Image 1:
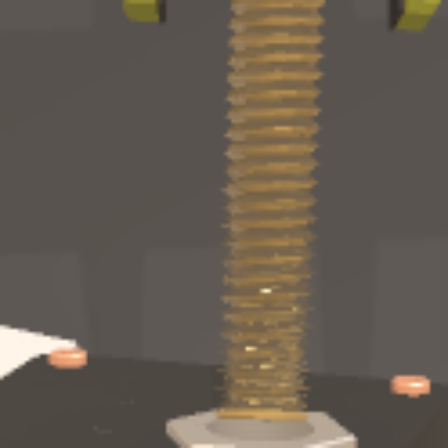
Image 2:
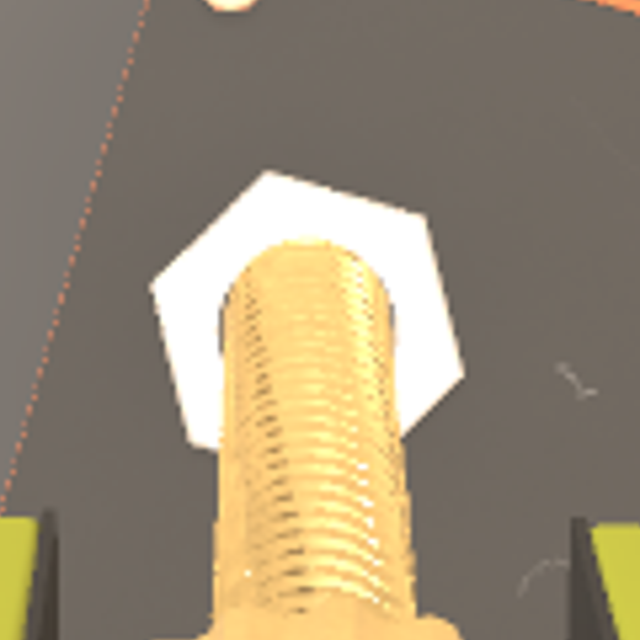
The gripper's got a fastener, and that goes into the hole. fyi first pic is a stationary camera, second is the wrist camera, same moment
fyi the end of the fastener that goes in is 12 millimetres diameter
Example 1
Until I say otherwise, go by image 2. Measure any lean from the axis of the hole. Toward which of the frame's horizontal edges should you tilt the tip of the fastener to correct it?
Toward the bottom edge

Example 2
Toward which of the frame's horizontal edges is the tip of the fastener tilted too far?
Toward the top edge

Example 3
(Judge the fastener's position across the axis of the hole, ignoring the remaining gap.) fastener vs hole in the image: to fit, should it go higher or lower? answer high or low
low

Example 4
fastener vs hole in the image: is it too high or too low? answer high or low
high

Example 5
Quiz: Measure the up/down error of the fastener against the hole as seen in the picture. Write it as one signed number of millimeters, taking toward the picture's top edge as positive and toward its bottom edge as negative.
+1.9 mm
